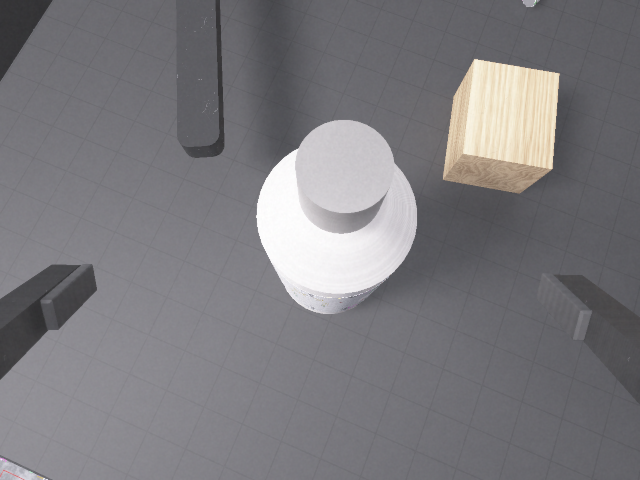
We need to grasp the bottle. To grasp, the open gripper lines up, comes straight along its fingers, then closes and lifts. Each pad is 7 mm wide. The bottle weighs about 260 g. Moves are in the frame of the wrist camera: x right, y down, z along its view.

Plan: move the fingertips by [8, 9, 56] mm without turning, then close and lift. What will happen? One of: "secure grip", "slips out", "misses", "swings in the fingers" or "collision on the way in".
misses
